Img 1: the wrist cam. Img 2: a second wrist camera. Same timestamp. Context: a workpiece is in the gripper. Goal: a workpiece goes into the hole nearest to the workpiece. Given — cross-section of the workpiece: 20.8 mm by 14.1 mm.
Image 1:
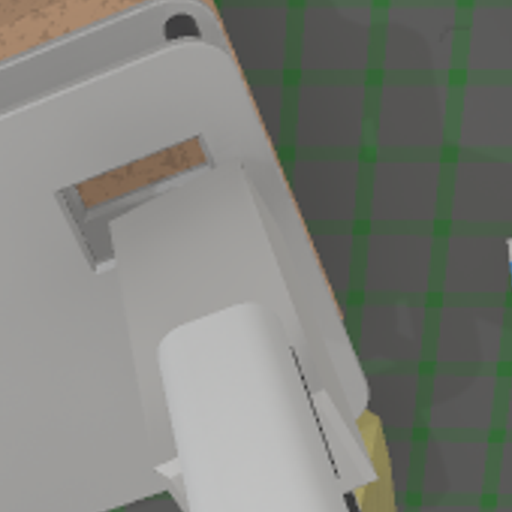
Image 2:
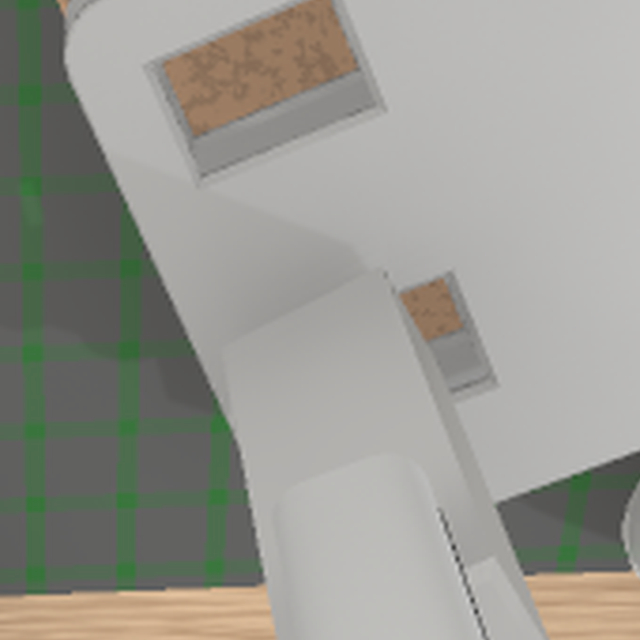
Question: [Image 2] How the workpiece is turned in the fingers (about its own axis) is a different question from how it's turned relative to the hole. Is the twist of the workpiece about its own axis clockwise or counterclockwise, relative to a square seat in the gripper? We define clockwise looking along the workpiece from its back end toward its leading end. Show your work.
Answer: Across its leading end, its midline runs from [256, 383] to [397, 312]
Square in the fingers, that would run from [253, 376] to [400, 319]
So it's rolled about 6° counterclockwise
=> Counterclockwise
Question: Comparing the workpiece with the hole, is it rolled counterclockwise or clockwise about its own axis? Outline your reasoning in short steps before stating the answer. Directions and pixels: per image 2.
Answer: Across its leading end, its midline runs from [256, 383] to [397, 312]
Matched to the hole, that would run from [253, 376] to [400, 319]
So it's rolled about 6° counterclockwise
=> Counterclockwise
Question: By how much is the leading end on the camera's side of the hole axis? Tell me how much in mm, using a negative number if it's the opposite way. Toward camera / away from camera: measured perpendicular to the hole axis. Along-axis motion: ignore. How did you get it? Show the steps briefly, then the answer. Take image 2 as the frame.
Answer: Image 2: leading end at [326, 348], hole at [383, 365]
Image 1: leading end at [193, 222], hole at [146, 206]
Let g be the gap along the axis, d the offset away from image 2's camera, and s the offset to the right in image 2
s ≈ -5.7 mm
In image 2 it looks -3.9 mm out along the axis: 0.44 g + 0.9 d + 0.03 s = -3.9
In image 1 it looks 3.9 mm out along the axis: 0.56 g - 0.83 d + 0.06 s = 3.9
Solving: g = 0.8 mm, d = -4.5 mm
=> 4.5
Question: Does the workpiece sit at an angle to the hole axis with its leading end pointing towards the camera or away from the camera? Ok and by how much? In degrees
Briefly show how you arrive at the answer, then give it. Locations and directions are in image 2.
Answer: If it were straight, the workpiece would be seen about 25° from end-on
It's seen about 30° from end-on
Its back end leans 30 - 25 = 5° away from the camera, so its leading end points towards the camera
=> Towards, 5 degrees
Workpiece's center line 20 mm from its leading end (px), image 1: [214, 294]
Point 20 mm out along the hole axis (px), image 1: [167, 287]
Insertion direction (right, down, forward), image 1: [-0.02, -0.50, 0.87]
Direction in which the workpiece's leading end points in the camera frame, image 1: [0.01, -0.43, 0.90]
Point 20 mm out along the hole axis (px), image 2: [410, 443]
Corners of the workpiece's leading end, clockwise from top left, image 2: [233, 346], [375, 273], [419, 350], [279, 419]
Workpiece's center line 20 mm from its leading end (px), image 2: [353, 438]
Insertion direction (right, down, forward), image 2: [0.04, -0.35, 0.93]
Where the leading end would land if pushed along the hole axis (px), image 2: [325, 345]
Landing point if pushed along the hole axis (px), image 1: [192, 219]
